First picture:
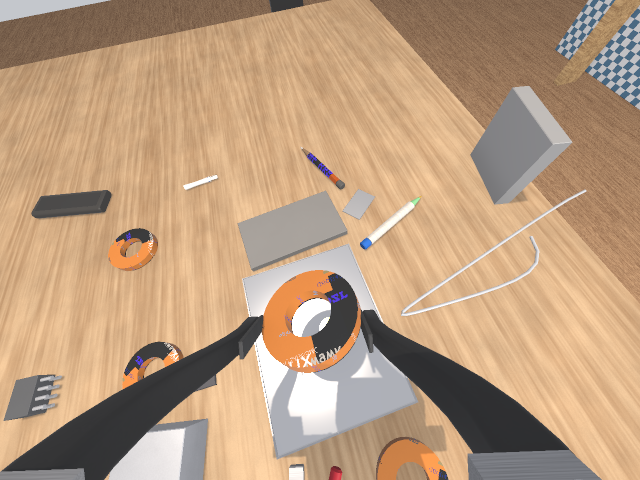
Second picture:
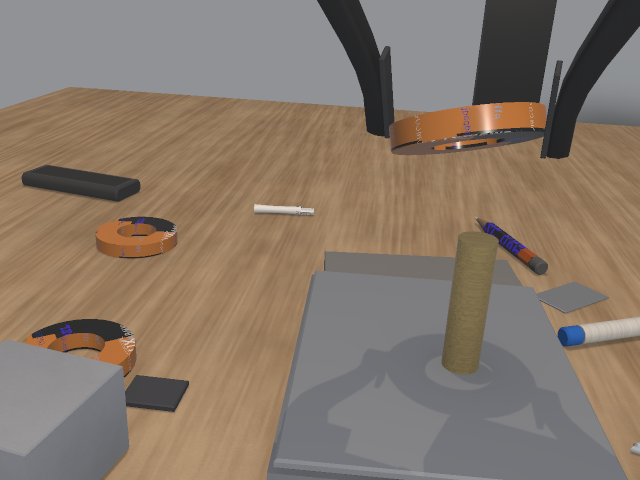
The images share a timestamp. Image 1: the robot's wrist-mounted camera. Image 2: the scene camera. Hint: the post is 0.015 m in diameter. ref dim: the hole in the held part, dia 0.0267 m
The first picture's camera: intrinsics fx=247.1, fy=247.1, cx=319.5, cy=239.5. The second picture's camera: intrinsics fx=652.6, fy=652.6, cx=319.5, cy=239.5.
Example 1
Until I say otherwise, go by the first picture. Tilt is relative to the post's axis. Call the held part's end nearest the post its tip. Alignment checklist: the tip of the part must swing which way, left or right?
left
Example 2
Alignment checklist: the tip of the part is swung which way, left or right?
right
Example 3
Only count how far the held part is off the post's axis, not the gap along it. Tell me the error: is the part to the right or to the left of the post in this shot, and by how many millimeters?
To the left, 8.6 millimeters
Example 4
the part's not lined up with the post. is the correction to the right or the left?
to the right
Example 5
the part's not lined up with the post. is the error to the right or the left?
to the left
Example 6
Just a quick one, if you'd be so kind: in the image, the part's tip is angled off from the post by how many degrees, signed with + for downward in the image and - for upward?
+16°
